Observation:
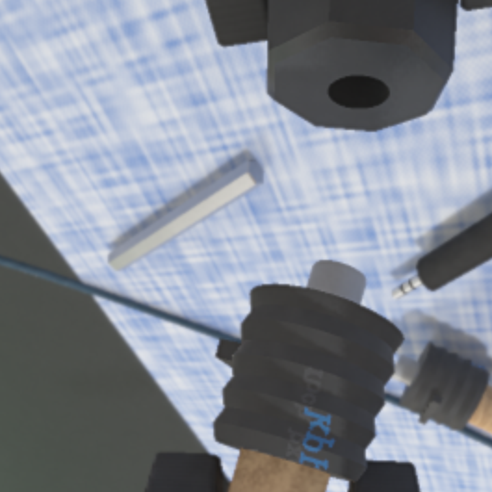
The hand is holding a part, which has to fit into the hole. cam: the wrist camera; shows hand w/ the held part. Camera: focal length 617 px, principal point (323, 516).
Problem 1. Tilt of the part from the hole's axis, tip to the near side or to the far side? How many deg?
Far side, 7°
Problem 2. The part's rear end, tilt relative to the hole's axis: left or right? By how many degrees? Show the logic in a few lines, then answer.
Tip at (340, 272)
30 mm back along its center line: (284, 466)
If it were straight, that would be at (331, 473)
The difference has a component of 45.9 px left
At about 6.52 px/mm, that's 45.9 / 6.52 = 7.0 mm
Its rear end leans asin(7.0 / 30) = 13° that way, so its tip points right
Answer: Left, 13°
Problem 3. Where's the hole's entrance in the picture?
(358, 92)
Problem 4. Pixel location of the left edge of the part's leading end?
(314, 265)
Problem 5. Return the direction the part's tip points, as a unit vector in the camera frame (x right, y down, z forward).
[0.28, -0.96, -0.03]
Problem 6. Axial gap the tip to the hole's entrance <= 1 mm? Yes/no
No
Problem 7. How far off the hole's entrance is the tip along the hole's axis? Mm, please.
25.4 mm
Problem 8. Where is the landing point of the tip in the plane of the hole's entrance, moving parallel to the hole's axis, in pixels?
(348, 87)
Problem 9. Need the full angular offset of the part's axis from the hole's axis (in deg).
15°
